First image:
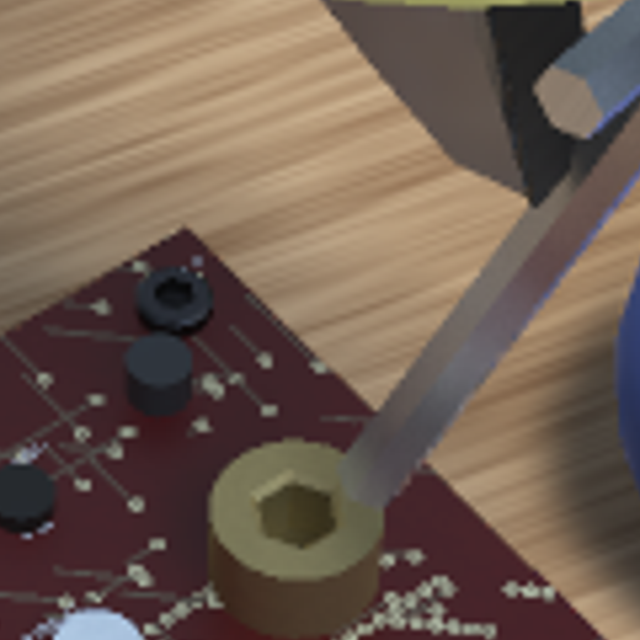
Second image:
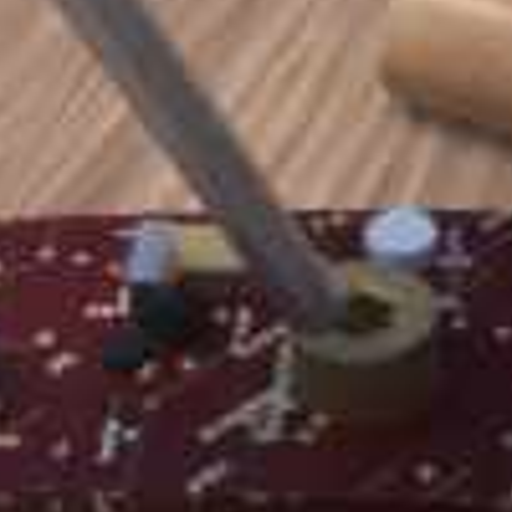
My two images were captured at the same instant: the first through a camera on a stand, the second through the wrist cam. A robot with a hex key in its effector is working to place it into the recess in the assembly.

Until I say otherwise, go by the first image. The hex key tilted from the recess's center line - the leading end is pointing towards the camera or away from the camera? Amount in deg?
Away, 4 degrees
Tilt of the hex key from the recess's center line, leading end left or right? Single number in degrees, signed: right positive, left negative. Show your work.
Leading end at (367, 481)
30 mm back along its center line: (543, 246)
If it were straight, that would be at (388, 195)
The difference has a component of 157.7 px right
At about 15.88 px/mm, that's 157.7 / 15.88 = 9.9 mm
Its rear end leans asin(9.9 / 30) = 19° that way, so its leading end points left
So: -19
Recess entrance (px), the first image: (297, 509)
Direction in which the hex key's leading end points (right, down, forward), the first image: [-0.45, 0.46, 0.76]
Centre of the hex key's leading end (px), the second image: (319, 316)
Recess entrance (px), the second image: (360, 309)
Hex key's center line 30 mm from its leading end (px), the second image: (131, 44)
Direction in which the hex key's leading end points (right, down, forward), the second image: [0.48, 0.42, 0.77]
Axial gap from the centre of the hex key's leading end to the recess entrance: 2.7 mm
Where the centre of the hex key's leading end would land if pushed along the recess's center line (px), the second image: (322, 342)
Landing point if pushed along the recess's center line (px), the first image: (365, 505)
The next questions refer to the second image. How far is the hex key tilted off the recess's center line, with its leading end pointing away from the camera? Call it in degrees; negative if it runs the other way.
+9
